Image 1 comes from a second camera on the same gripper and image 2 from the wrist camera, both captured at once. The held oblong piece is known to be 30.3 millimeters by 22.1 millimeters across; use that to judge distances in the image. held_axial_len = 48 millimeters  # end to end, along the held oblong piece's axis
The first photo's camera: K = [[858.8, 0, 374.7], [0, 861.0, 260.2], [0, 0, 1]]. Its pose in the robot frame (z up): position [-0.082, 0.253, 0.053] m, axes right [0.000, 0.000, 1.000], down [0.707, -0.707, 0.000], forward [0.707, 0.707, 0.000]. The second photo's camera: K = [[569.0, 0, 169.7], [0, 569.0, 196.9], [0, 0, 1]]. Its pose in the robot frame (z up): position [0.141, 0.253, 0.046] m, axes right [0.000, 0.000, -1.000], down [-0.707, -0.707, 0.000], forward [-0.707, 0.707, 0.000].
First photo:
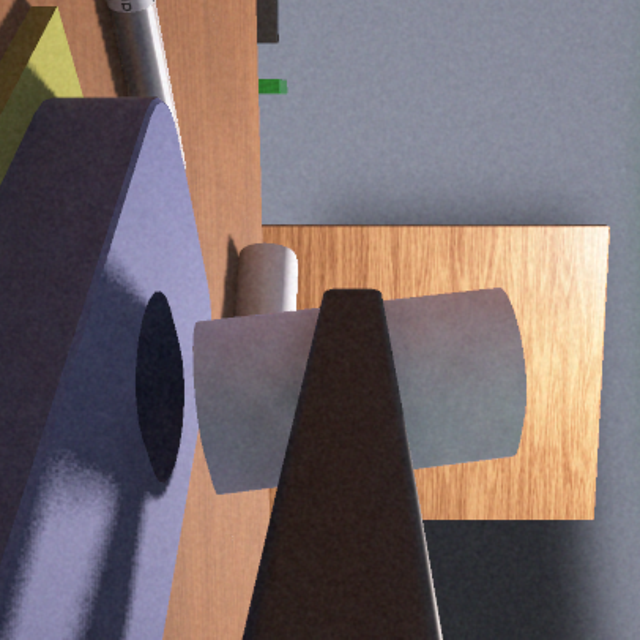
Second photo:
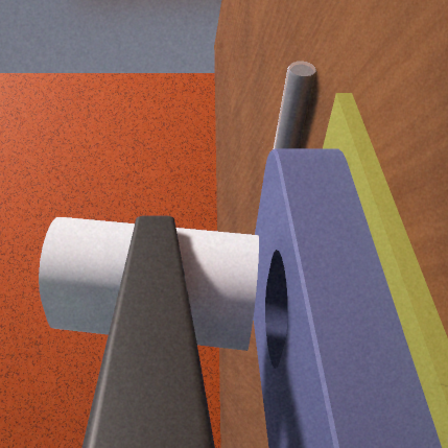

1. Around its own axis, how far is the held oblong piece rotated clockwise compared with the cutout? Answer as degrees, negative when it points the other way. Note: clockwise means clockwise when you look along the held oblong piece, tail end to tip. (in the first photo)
0.0

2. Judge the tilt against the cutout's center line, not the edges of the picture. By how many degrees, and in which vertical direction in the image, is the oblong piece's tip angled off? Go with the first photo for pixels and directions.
6.9° down

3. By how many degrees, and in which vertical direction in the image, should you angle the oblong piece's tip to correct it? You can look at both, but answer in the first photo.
6.9° up

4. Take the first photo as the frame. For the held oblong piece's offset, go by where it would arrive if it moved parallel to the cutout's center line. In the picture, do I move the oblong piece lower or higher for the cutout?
Move it higher in the picture.

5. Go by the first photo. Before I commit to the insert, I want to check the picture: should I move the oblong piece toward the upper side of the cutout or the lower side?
Move it toward the upper side in the picture.

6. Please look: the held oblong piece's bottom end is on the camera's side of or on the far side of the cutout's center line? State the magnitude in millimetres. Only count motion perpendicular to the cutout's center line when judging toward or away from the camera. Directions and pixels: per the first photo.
5.1 mm to the far side

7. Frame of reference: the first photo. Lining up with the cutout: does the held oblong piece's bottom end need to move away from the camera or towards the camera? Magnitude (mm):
5.1 mm towards

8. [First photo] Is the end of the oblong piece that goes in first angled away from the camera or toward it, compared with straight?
toward
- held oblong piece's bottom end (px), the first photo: (208, 408)
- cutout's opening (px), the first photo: (162, 387)
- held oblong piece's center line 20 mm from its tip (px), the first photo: (335, 393)
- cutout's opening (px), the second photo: (275, 309)
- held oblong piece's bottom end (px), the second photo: (252, 293)
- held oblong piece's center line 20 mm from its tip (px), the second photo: (168, 284)
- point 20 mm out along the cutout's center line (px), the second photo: (193, 309)
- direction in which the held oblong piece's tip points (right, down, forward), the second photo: [0.99, 0.09, -0.11]
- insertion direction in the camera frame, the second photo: [1.00, 0.00, 0.00]
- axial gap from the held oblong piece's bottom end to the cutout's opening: 6.1 mm
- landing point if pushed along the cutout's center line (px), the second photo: (278, 293)
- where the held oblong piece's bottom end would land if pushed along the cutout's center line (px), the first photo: (169, 408)

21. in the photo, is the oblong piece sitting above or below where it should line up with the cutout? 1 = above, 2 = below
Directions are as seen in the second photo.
1

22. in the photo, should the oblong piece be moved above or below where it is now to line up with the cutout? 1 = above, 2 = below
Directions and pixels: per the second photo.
2
